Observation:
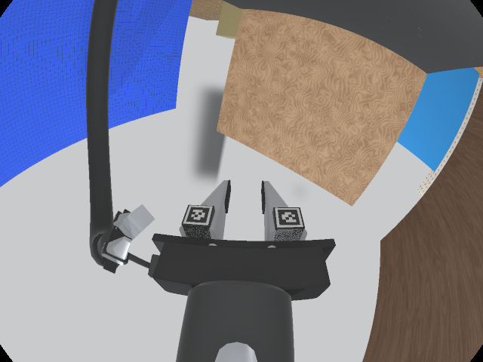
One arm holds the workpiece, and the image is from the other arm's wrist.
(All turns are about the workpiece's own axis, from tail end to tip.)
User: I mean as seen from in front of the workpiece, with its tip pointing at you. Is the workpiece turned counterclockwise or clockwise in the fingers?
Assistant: Clockwise
